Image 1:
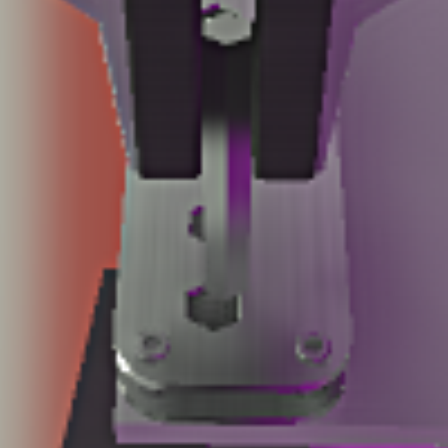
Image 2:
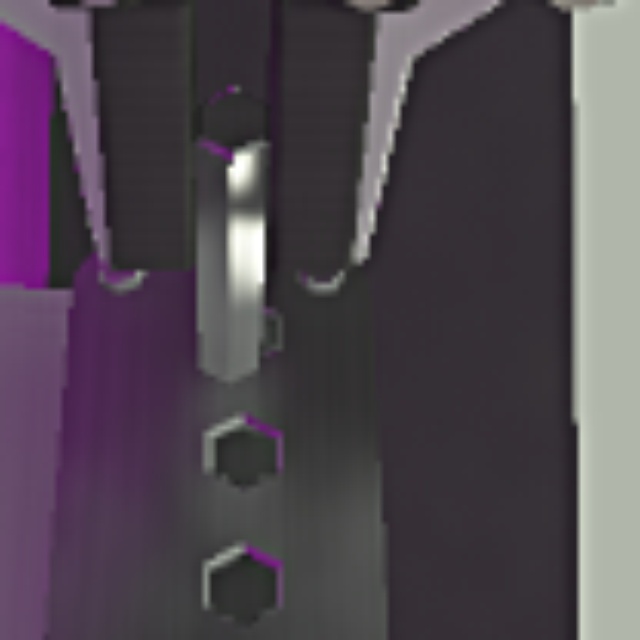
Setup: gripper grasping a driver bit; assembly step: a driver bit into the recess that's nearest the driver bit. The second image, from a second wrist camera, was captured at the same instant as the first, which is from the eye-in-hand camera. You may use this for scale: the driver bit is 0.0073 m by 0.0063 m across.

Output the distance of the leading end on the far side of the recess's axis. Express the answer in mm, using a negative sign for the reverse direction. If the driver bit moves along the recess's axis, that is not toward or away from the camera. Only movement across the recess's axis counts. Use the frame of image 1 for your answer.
+3.5
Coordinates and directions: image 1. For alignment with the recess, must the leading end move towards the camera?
yes
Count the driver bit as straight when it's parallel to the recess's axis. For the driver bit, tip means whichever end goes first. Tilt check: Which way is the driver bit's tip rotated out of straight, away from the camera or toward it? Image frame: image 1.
The tip is rotated 7° toward the camera.
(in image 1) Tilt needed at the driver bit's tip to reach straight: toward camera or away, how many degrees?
Away, 7°
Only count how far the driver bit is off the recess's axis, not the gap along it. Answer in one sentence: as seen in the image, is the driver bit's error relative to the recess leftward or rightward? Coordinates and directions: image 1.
Its error is rightward.
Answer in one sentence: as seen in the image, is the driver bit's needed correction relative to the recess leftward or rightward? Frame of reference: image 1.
Its needed correction is leftward.
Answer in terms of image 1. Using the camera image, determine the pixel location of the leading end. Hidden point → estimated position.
(226, 283)
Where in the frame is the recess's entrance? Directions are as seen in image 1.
(214, 305)
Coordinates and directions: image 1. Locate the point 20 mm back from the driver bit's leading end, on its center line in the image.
(226, 181)
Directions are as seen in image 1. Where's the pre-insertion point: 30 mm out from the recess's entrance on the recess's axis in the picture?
(213, 166)
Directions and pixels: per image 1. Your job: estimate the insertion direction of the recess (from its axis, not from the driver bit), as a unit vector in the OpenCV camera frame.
[0.00, 0.64, 0.77]
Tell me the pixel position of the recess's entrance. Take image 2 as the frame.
(244, 330)
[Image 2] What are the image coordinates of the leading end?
(229, 355)
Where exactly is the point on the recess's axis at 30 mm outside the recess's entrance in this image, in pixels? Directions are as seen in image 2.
(248, 154)
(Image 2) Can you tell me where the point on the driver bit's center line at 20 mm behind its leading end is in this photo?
(230, 264)
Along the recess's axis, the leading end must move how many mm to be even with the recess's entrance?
0.5 mm
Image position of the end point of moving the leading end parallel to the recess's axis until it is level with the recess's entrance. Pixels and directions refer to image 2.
(228, 357)
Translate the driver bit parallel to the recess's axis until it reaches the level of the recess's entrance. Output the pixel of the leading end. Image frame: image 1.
(226, 285)
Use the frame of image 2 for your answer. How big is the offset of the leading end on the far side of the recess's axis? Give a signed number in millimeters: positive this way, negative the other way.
-3.5
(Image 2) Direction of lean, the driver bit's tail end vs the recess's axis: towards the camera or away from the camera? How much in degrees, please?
7° towards
